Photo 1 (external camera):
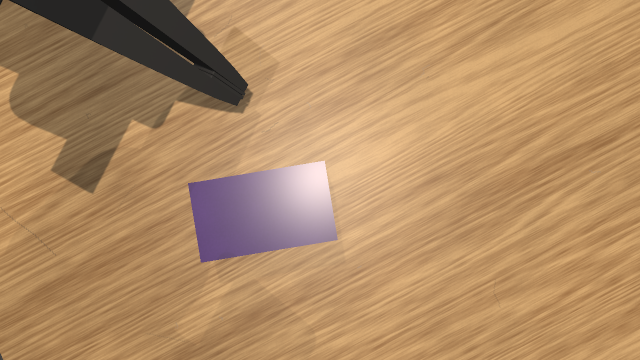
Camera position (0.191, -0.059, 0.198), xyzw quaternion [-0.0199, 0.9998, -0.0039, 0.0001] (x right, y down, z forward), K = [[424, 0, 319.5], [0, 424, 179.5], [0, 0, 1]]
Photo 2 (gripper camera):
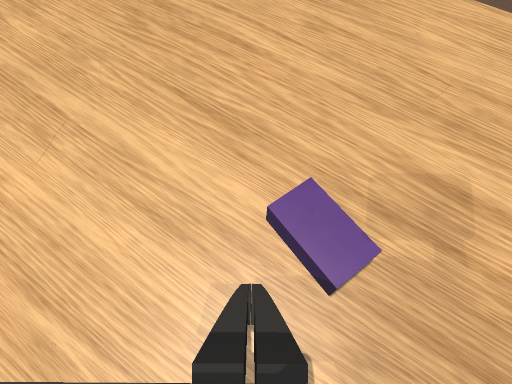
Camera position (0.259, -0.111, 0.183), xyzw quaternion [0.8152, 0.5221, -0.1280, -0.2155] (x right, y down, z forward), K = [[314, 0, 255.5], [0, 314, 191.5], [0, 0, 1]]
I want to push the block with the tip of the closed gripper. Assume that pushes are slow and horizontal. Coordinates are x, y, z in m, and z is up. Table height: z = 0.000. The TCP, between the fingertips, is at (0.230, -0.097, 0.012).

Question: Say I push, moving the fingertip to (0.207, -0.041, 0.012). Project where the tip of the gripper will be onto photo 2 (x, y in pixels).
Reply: (321, 218)

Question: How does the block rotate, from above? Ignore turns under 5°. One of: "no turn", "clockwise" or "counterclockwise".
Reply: clockwise

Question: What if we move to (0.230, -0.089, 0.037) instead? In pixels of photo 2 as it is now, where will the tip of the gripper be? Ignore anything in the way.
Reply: (267, 277)

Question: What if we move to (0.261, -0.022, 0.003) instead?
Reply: (396, 293)
